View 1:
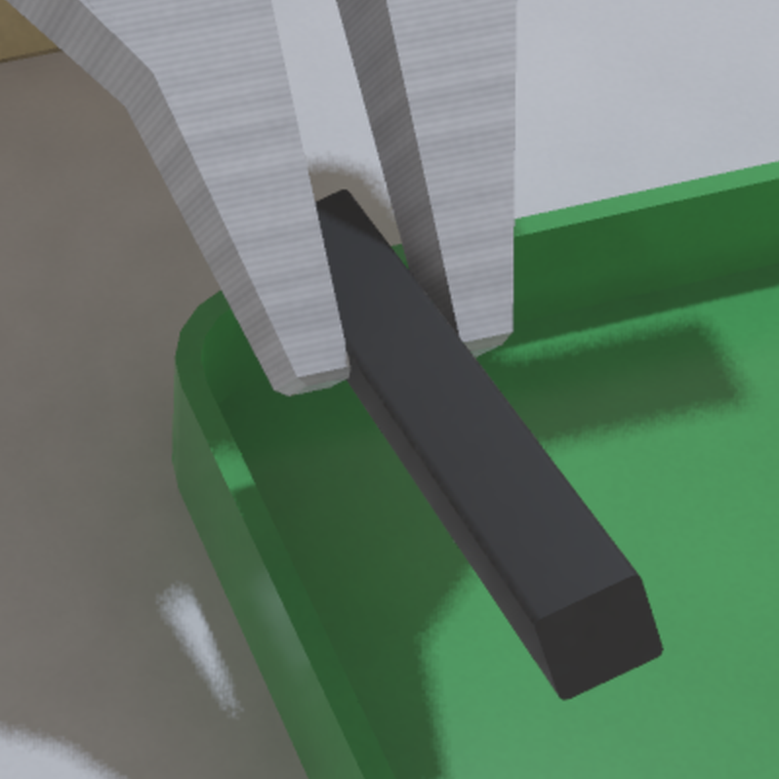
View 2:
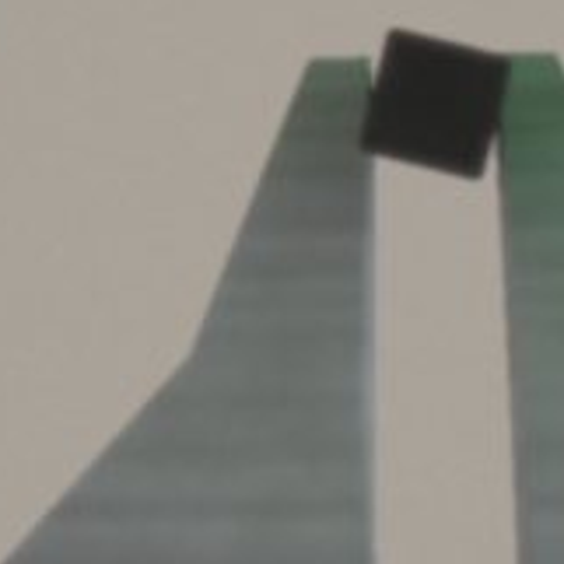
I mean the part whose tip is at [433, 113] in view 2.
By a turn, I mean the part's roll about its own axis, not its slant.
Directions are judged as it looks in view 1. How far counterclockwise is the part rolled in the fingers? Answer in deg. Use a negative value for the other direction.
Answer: 16

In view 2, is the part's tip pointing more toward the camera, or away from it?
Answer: away

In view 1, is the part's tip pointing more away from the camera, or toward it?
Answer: toward

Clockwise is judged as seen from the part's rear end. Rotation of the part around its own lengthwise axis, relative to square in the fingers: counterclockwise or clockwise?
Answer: clockwise

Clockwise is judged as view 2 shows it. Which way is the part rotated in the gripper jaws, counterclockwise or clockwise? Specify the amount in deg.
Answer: clockwise, 16°
